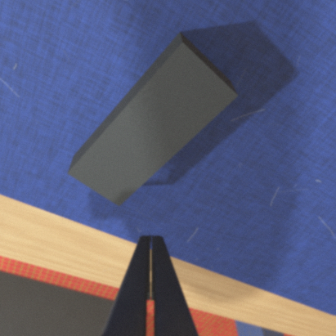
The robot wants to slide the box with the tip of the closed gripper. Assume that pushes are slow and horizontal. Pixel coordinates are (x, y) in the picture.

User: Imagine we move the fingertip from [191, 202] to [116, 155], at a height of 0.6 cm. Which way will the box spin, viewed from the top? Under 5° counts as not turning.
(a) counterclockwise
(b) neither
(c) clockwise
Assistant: c
